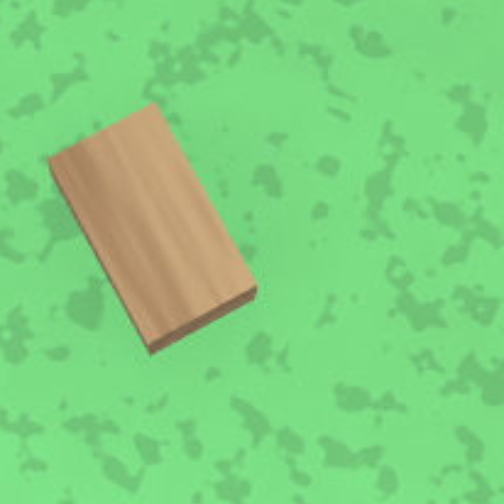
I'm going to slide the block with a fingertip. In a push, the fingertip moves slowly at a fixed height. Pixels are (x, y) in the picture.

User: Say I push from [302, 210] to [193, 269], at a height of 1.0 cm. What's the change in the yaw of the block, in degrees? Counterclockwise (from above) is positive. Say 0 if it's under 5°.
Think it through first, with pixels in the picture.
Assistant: In the picture, it goes mostly left.
The center of mass is at [152, 229].
The push's line passes below the center of mass.
Pushing left, below the center of mass, turns it clockwise.
Answer: -43
